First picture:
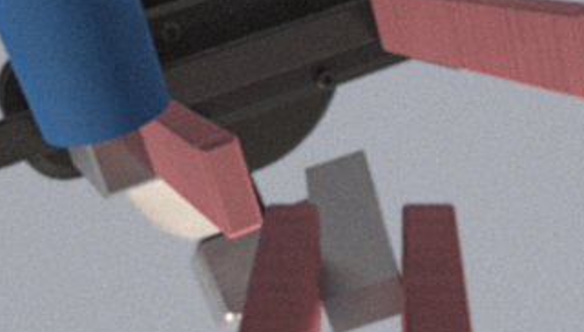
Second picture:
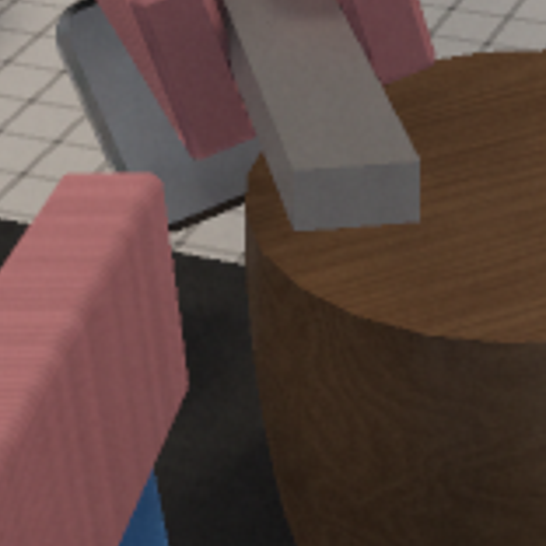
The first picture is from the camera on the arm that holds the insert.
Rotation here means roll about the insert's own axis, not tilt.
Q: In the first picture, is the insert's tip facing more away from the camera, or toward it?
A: Away
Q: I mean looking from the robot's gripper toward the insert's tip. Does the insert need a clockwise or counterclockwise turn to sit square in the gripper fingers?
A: Clockwise
